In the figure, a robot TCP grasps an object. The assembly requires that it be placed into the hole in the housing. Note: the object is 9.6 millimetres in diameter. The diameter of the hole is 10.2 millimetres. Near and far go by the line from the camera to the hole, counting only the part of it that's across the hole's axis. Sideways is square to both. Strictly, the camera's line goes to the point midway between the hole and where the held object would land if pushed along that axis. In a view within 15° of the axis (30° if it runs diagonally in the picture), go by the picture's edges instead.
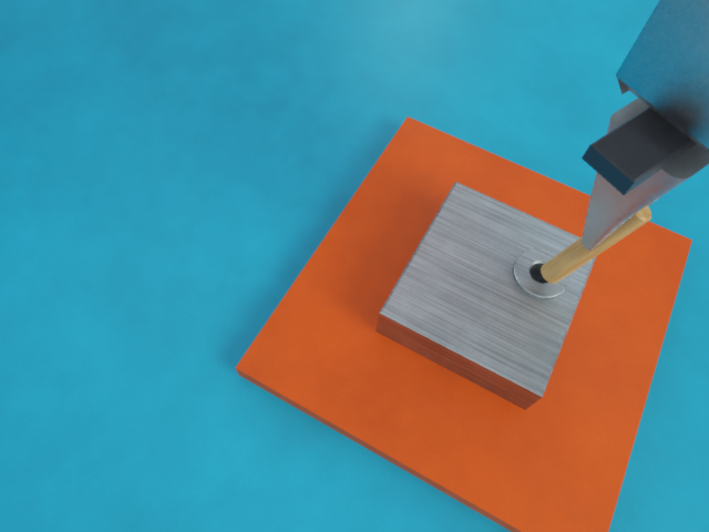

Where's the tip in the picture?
[549, 274]
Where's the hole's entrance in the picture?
[541, 272]
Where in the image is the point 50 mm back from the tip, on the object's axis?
[638, 211]
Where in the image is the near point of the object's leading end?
[545, 280]
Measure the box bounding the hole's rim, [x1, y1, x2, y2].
[530, 262, 552, 282]
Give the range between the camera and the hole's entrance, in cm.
26.1 cm
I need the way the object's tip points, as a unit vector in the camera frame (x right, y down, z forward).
[-0.37, 0.46, 0.81]
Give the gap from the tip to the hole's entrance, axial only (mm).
7.8 mm
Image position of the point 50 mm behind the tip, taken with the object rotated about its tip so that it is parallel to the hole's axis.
[598, 209]
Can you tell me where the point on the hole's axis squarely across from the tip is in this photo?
[547, 264]
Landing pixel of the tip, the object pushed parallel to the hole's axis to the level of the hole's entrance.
[542, 282]
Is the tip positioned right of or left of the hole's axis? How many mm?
Right, 3.1 mm
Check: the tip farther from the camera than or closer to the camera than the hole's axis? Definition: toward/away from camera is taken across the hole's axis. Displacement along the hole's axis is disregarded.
Closer
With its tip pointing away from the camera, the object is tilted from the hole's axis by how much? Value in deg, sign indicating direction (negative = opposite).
-14
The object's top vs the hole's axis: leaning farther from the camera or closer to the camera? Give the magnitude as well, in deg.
Farther, 14°
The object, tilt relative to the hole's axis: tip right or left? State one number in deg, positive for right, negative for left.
-13
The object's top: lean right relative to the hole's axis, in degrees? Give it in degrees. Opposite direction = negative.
+13
